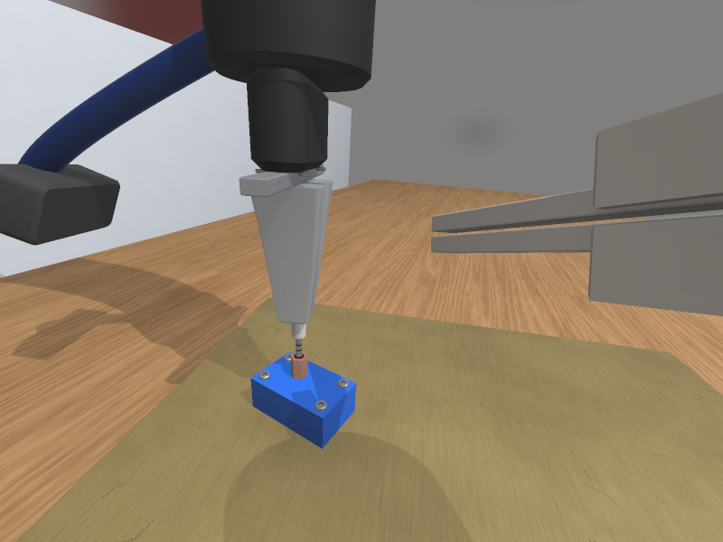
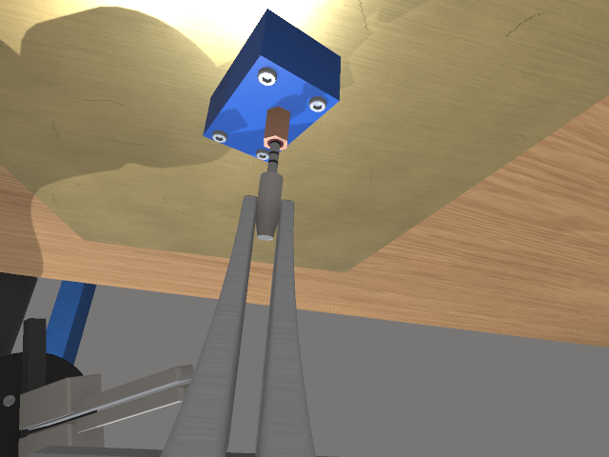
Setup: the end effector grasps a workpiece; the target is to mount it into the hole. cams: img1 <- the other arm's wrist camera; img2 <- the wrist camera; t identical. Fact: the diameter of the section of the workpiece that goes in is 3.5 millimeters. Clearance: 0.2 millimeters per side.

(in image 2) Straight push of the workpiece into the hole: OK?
Yes. It's lined up and straight, so slide it straight in.
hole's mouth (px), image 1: [299, 356]
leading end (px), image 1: [299, 355]
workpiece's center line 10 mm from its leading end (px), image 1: [298, 341]
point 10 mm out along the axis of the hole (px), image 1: [298, 341]
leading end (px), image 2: [275, 144]
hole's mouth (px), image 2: [275, 143]
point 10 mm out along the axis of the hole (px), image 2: [272, 167]
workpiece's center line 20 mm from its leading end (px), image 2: [269, 192]
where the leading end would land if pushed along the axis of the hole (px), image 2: [275, 143]
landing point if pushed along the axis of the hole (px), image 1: [299, 356]
